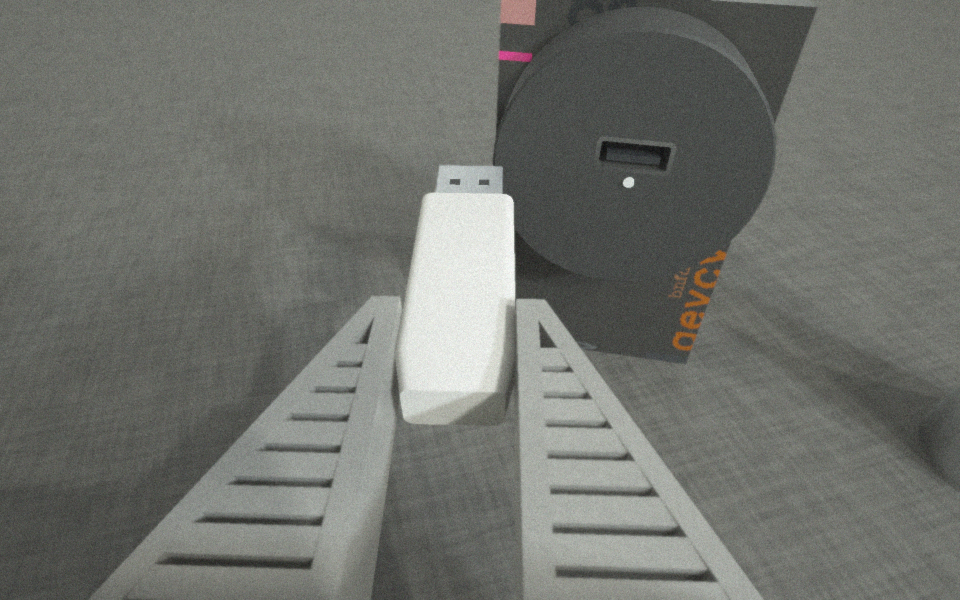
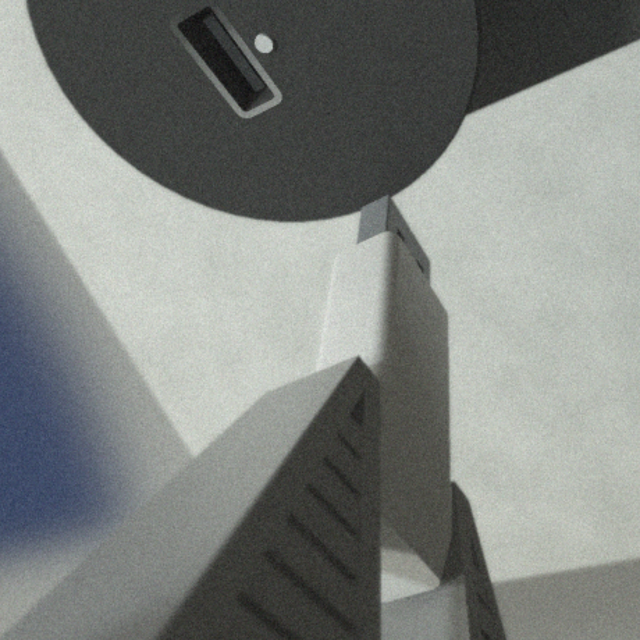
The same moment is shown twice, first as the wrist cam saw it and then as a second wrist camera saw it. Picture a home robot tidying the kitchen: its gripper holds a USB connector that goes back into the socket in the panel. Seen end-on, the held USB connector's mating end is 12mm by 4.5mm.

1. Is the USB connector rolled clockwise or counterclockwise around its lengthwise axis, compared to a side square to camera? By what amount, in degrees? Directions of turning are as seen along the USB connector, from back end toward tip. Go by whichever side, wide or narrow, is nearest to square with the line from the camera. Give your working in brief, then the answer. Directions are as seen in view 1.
Across its tip, its midline runs from (439, 175) to (502, 175)
Square to the camera, that would run from (439, 172) to (502, 178)
So it's rolled about 5° counterclockwise
Final answer: Counterclockwise, 5 degrees
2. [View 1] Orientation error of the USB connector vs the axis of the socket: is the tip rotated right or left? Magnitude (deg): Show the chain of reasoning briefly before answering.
Tip at (471, 175)
50 mm back along its center line: (454, 390)
If it were straight, that would be at (391, 361)
The difference has a component of 63.6 px right
At about 7.85 px/mm, that's 63.6 / 7.85 = 8.1 mm
Its back end leans asin(8.1 / 50) = 9° that way, so its tip points left
Final answer: Left, 9 degrees
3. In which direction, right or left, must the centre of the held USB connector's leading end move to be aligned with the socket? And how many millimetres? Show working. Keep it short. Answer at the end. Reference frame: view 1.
Tip at (471, 175), socket at (634, 156)
Gap along the axis ≈ 2.5 mm
Pushed straight in, it lands at (473, 169)
Its miss has a component of 154.5 px left
Scale that way ≈ 5.34 px/mm
Offset = 154.5 / 5.34 = 28.9 mm
Final answer: Right, 28.9 mm
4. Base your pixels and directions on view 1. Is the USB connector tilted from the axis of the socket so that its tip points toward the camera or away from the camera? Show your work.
Tip at (471, 175)
50 mm back along its center line: (454, 390)
If it were straight, that would be at (391, 361)
The difference has a component of 19.9 px away from the camera
At about 5.26 px/mm, that's 19.9 / 5.26 = 3.8 mm
Its back end leans asin(3.8 / 50) = 4° that way, so its tip points toward the camera
Final answer: Toward
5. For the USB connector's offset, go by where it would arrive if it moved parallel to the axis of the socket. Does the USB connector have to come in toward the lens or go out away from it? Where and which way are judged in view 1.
in
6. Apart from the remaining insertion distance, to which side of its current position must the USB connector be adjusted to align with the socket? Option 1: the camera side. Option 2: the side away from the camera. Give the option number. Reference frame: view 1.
1
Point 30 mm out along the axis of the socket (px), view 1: (638, 249)
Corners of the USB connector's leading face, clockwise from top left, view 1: (439, 164), (502, 165), (502, 185), (440, 185)
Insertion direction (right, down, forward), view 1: [0.18, -0.63, 0.75]
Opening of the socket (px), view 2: (227, 62)
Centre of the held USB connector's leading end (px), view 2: (396, 235)
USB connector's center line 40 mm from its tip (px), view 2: (382, 453)
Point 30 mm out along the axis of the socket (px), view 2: (174, 245)
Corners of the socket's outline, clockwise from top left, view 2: (175, 24), (209, 5), (276, 96), (244, 112)
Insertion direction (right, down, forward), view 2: [0.04, -0.82, 0.57]
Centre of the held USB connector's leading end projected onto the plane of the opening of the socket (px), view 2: (397, 222)
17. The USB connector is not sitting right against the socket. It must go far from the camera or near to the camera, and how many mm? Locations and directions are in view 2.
Near to the camera, by 18.5 mm.
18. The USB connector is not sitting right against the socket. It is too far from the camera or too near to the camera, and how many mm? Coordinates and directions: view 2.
Too far from the camera, by 18.5 mm.
